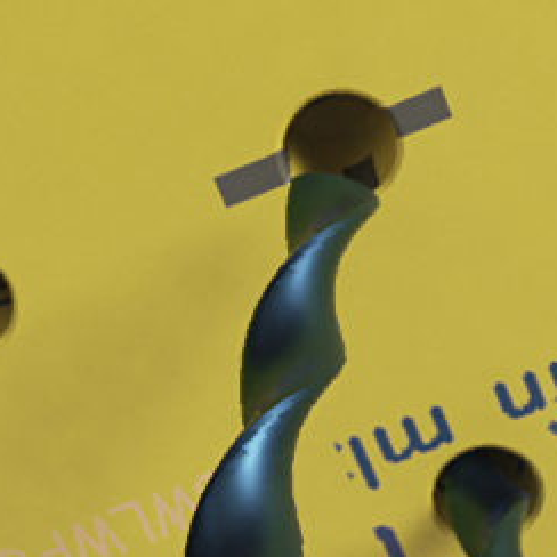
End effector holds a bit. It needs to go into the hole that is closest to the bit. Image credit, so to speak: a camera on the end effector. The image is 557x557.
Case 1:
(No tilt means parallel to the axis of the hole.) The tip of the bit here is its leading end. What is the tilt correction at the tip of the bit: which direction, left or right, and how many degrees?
Left, 15°
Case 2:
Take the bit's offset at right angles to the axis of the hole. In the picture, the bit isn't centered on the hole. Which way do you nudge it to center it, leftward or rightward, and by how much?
Rightward, 0.7 mm
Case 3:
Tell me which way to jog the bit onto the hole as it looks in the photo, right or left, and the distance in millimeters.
Right, 0.7 millimeters
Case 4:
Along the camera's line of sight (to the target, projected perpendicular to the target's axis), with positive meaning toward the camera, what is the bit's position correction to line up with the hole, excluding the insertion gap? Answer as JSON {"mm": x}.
{"mm": 0.9}
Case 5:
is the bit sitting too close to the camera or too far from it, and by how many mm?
too far from the camera, 0.9 mm
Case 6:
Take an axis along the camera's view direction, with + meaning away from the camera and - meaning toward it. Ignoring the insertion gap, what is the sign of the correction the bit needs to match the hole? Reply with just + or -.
-
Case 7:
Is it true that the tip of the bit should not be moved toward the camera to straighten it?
Yes
